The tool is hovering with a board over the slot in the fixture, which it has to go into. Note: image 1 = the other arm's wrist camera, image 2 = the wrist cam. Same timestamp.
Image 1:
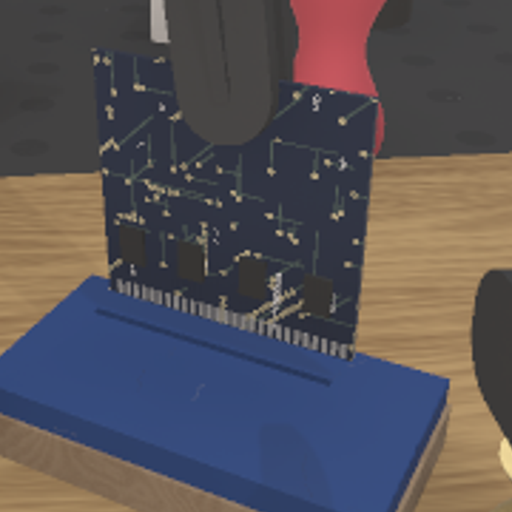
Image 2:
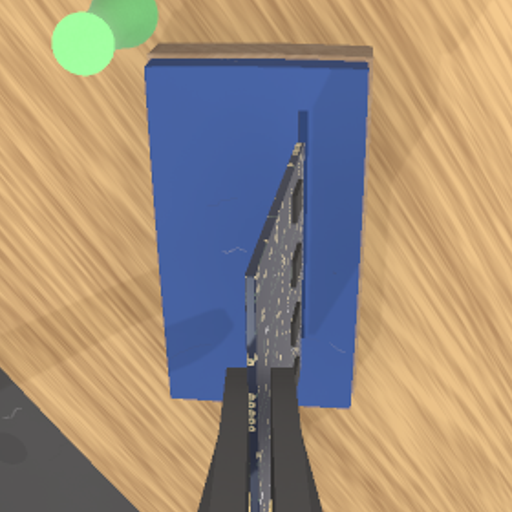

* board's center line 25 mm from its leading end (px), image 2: [282, 323]
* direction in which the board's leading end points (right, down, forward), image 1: [0.04, 0.83, 0.56]
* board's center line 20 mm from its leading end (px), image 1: [226, 244]
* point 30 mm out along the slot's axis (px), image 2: [291, 298]
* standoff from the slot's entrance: 7.5 mm
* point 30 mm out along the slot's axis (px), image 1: [210, 226]

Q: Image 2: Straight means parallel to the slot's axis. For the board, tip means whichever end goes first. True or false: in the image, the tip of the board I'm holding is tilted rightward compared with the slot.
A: True

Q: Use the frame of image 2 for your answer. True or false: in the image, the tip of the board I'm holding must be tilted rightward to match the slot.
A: False

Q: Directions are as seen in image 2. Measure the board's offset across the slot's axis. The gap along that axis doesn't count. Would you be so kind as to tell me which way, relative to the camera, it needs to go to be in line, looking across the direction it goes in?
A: Toward the camera

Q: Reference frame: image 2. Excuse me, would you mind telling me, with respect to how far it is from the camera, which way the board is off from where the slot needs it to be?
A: Too far from the camera
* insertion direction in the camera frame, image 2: [0.11, -0.57, 0.82]
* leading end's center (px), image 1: [225, 322]
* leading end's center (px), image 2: [298, 264]
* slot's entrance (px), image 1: [207, 345]
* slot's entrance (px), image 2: [301, 231]
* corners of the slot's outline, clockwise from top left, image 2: [298, 112], [308, 112], [304, 336], [295, 336]
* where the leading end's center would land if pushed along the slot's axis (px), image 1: [224, 350]
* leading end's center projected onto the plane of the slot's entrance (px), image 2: [301, 248]

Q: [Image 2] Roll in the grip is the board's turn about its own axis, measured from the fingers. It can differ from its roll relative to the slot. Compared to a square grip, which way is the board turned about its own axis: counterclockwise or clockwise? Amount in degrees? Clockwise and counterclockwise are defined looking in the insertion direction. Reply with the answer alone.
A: 0.6 degrees counterclockwise

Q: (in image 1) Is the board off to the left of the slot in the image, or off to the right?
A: It's off to the right.

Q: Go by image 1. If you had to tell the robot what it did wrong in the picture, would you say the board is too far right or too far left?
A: I'd say it's too far right.
